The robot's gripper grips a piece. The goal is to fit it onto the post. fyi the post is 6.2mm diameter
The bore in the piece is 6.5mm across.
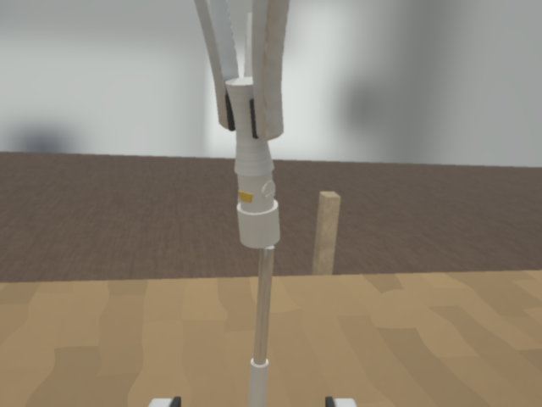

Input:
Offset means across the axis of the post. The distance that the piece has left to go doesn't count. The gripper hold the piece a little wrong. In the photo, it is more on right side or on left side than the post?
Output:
Left side

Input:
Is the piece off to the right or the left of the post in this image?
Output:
The left

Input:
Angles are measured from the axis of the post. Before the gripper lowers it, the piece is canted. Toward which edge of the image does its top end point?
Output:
Left

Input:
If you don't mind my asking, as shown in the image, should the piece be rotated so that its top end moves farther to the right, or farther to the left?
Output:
Its top end should move 7° farther to the right.

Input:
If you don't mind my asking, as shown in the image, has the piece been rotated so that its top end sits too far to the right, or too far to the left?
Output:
Its top end sits 7° too far to the left.

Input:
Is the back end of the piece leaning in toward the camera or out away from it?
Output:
toward

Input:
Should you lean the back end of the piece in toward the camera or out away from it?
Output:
away

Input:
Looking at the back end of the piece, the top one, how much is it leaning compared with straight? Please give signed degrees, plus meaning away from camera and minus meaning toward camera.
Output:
-9°

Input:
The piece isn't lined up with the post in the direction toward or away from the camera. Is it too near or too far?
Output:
Too near
